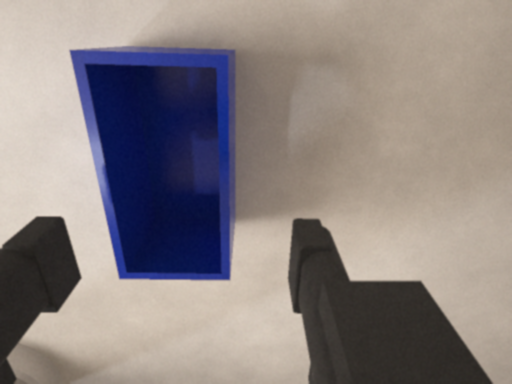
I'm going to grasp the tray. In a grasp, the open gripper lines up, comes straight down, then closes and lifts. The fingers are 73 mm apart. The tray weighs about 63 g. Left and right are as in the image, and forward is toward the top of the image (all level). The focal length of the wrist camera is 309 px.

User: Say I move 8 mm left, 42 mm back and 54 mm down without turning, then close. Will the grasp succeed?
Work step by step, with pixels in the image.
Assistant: Open fingertips: [128, 251] and [260, 252]
Their height above the table: 24 mm
Way in: clear.
The fingers overlap it by 27 mm from their tips.
Width at the pads: 51 mm
Once gripped, the pads press on it head-on.
Weight: about 63 g
Center of mass: [179, 159], 47 mm horizontally from the middle of where it's gripped
The pads can hold that.
Answer: Yes.
